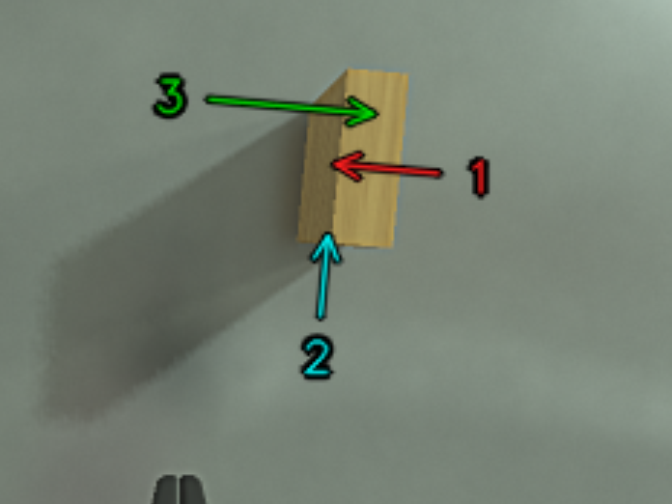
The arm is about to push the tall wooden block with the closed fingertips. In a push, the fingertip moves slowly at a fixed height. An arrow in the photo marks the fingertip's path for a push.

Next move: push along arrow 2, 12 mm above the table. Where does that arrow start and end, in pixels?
From (320, 316) to (328, 236)

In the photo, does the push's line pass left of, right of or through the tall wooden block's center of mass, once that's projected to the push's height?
Through it

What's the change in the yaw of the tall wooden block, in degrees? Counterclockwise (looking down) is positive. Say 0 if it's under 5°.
0
